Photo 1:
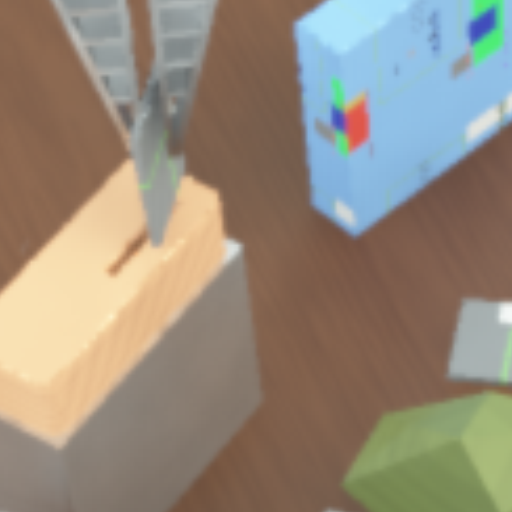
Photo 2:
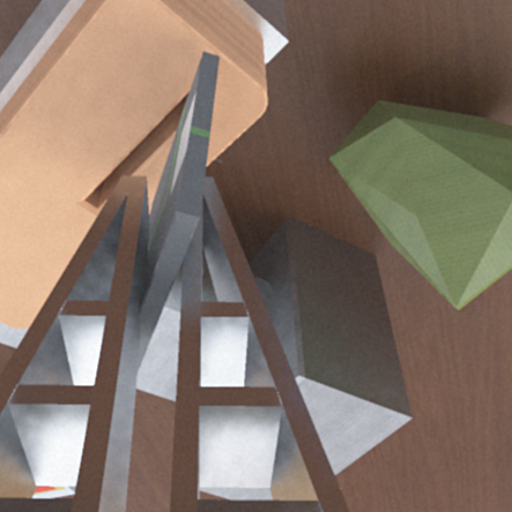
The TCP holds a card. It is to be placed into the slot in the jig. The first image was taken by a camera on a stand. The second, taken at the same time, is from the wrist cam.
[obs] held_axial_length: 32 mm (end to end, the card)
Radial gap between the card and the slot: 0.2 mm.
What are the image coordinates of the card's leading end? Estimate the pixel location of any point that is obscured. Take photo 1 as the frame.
[169, 207]
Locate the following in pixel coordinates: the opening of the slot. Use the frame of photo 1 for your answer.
[143, 235]
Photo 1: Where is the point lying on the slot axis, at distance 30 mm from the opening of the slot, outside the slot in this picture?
[126, 137]
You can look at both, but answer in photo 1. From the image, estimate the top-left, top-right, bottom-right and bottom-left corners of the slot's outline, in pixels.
[171, 197], [180, 202], [113, 274], [104, 269]
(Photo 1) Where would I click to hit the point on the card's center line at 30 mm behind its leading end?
[147, 106]
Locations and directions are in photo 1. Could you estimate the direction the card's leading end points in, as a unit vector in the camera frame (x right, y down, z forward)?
[0.07, 0.59, 0.80]
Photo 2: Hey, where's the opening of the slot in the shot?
[139, 157]
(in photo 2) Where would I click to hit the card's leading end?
[183, 134]
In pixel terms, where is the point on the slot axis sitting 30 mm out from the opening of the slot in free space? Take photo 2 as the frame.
[110, 317]
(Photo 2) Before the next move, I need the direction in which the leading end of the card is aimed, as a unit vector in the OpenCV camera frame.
[0.07, -0.65, 0.75]
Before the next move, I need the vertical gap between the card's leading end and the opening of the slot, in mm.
2.2 mm
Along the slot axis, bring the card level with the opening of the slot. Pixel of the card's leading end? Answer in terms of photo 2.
[184, 125]
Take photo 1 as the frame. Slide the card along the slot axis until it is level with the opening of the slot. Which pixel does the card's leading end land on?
[170, 214]
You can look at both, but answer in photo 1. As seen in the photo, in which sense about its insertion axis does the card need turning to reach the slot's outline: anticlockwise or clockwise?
clockwise
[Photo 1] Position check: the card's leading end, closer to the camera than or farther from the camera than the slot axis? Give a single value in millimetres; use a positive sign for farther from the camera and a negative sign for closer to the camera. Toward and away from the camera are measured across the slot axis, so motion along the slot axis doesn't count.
4.9
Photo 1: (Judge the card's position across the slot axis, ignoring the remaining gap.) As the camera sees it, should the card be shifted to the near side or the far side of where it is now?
the near side
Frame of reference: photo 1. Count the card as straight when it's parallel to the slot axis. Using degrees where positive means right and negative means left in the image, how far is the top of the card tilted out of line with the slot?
-2°
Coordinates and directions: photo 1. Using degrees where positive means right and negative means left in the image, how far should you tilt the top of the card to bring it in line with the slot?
2°
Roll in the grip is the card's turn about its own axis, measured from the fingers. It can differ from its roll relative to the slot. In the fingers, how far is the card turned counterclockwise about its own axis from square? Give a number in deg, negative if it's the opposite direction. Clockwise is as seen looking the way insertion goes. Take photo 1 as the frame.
-17
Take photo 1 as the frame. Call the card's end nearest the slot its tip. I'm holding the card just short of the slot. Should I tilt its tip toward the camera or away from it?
Away from the camera.
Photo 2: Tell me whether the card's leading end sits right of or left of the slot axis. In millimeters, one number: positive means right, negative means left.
5.4
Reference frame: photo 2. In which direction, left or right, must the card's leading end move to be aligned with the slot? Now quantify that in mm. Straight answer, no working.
left, 5.4 mm
